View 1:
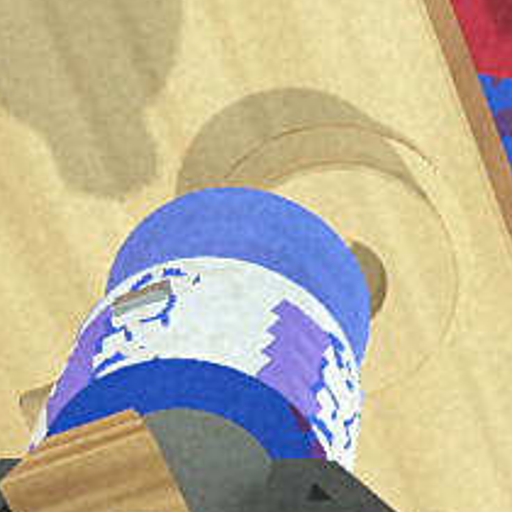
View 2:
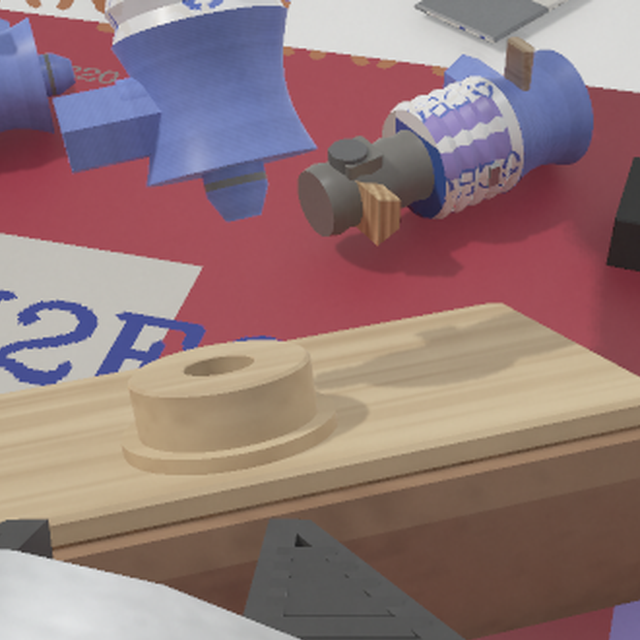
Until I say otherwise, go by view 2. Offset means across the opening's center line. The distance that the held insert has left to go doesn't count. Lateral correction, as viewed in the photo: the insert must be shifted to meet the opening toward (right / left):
Left
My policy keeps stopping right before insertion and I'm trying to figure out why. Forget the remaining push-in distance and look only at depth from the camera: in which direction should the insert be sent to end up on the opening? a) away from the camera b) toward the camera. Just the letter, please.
b
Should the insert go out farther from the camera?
No
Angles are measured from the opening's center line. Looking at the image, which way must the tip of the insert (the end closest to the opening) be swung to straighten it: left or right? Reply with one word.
left
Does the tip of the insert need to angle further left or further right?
Further left
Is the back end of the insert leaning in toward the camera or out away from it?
away
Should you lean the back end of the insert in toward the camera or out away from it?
toward
